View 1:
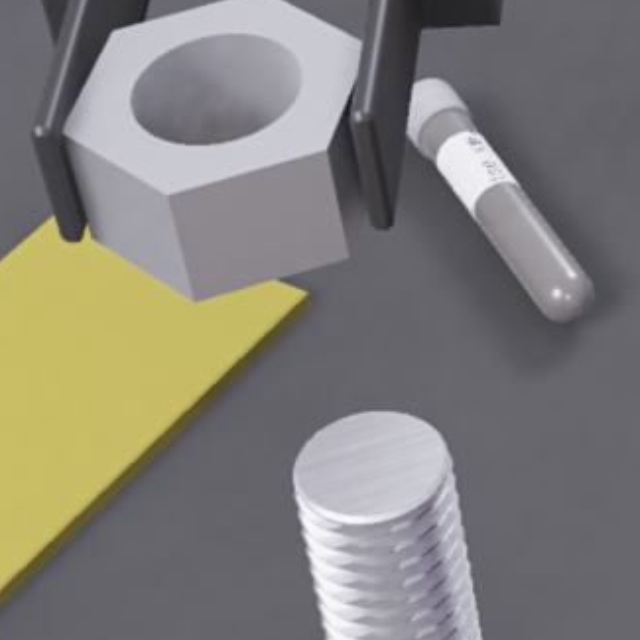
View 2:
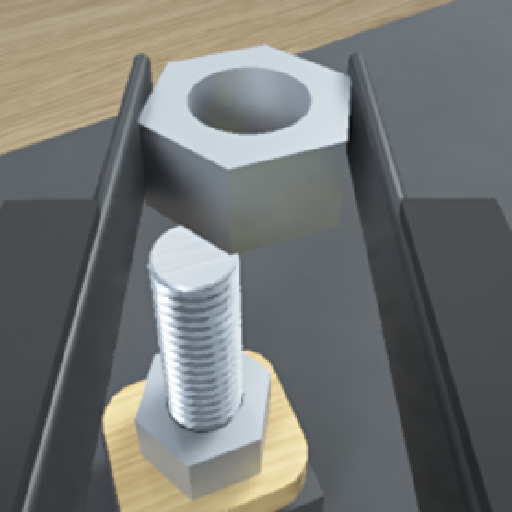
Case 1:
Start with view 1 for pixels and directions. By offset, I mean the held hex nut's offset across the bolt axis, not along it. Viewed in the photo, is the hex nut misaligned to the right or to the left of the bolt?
Left
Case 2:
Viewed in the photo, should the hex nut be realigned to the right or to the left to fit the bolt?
Right
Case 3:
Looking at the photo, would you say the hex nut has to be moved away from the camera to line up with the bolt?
No
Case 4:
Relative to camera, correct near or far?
Near
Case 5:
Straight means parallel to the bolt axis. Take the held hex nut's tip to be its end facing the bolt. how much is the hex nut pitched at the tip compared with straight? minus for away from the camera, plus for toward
-2°
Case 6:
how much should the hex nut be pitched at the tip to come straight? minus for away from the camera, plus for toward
+2°
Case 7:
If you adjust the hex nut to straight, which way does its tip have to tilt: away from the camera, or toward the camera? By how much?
Toward the camera, 2 degrees
